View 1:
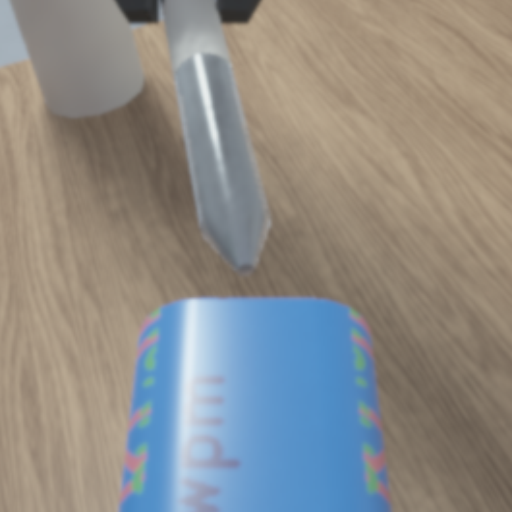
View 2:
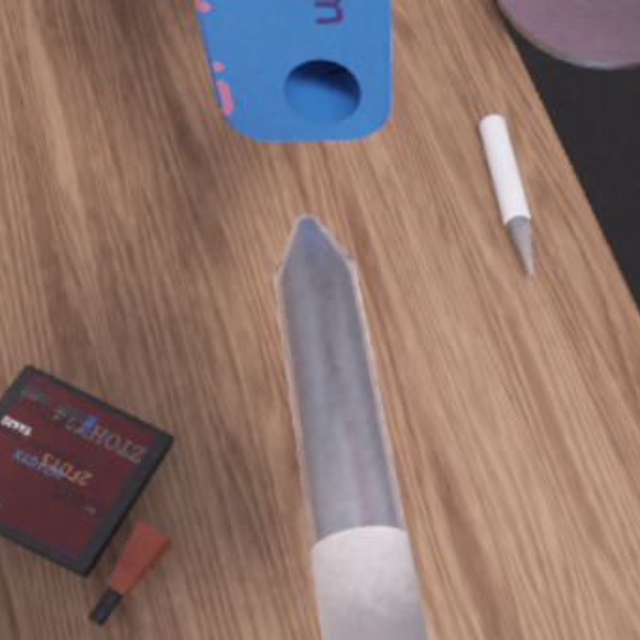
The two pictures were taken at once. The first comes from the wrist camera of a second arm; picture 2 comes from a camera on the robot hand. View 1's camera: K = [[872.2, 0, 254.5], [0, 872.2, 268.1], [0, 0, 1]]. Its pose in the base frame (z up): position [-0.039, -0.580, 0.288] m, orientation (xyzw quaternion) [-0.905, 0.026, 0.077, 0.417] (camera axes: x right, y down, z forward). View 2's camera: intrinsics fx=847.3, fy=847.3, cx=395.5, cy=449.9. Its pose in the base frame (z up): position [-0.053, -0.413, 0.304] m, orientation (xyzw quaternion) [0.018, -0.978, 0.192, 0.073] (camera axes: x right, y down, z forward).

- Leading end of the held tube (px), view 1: [245, 270]
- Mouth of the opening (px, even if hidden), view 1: [231, 398]
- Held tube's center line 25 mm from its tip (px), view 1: [221, 160]
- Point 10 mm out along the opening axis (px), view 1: [232, 336]
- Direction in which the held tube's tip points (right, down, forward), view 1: [0.16, 0.72, -0.68]
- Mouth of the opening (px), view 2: [322, 93]
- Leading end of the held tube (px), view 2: [306, 220]
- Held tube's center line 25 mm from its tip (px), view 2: [331, 371]
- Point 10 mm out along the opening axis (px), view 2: [320, 141]
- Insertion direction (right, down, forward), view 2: [-0.01, -0.88, 0.47]
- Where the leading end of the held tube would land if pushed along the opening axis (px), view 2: [312, 101]
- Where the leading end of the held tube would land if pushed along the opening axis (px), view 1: [244, 405]
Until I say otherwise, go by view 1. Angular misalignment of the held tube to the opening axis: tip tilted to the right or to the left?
Right
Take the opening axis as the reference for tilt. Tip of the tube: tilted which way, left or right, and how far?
9° to the right
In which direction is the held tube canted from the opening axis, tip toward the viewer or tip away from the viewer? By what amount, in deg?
0°
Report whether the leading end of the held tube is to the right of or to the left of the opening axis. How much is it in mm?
Right, 1.7 mm
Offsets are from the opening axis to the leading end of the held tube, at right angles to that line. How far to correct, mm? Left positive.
1.7 mm
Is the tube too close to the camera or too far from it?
Too far
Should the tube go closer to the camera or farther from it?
Closer
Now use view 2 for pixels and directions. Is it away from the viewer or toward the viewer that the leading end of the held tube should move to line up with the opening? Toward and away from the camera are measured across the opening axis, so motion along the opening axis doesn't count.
Toward
